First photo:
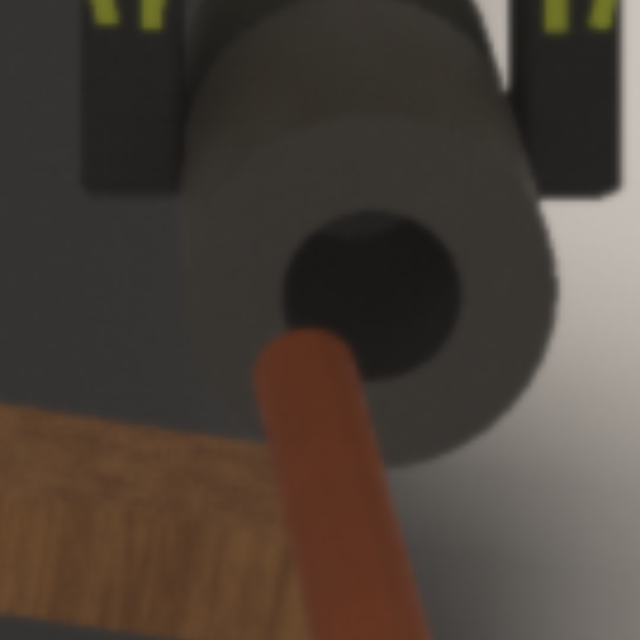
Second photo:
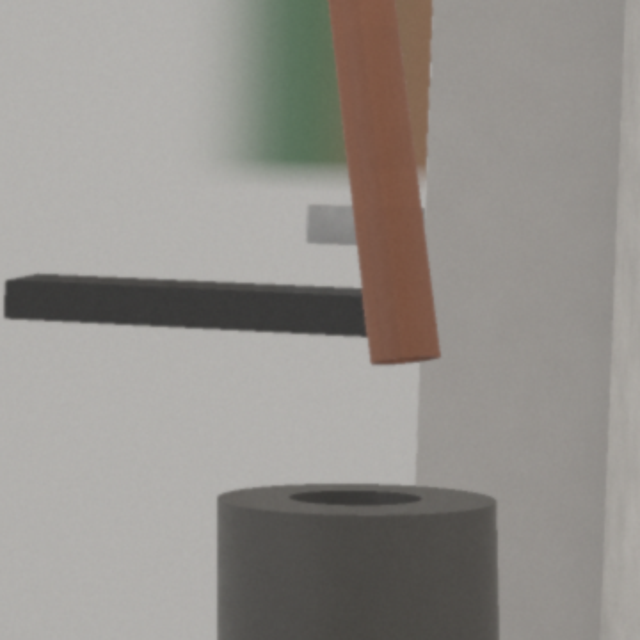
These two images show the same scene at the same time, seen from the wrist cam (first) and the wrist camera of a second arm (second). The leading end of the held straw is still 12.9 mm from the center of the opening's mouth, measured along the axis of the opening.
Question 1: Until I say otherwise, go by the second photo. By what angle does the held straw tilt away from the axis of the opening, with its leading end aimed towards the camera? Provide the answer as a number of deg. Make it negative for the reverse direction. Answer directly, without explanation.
6
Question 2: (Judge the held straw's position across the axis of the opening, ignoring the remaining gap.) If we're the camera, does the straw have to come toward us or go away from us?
toward us
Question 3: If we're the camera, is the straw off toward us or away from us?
away from us
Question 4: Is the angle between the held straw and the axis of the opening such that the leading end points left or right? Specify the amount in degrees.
6° right
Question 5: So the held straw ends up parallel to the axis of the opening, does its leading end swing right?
no
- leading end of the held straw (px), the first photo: (304,374)
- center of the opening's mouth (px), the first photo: (371,296)
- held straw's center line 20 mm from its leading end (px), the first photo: (343,532)
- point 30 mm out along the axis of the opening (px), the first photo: (397,469)
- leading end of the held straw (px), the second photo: (405,360)
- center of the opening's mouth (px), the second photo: (355,497)
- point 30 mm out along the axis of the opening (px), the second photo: (351,183)
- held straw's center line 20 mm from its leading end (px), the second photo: (381,161)
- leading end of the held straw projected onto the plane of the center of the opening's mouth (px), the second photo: (407,496)
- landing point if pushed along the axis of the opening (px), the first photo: (298,305)
